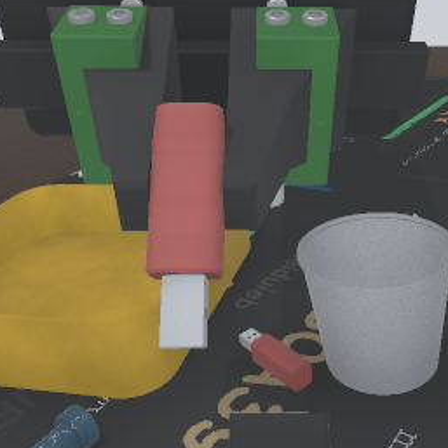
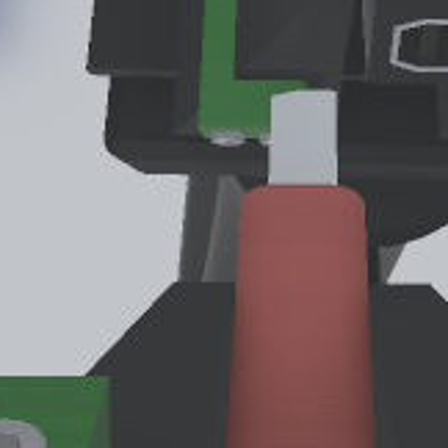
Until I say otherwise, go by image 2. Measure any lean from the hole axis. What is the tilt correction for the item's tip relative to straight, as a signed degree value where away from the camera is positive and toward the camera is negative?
+5°
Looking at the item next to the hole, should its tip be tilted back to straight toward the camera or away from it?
Its tip should be tilted back away from the camera.
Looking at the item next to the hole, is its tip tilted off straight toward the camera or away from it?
Its tip is tilted off toward the camera.
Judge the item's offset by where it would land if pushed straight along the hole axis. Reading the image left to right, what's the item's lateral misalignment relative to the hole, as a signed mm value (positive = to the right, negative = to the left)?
-15.9 mm
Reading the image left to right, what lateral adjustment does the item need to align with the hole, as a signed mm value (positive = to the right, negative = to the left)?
+15.9 mm
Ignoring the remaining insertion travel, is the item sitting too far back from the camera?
No.
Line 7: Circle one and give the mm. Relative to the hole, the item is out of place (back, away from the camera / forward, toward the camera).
Forward, toward the camera, 2.9 mm
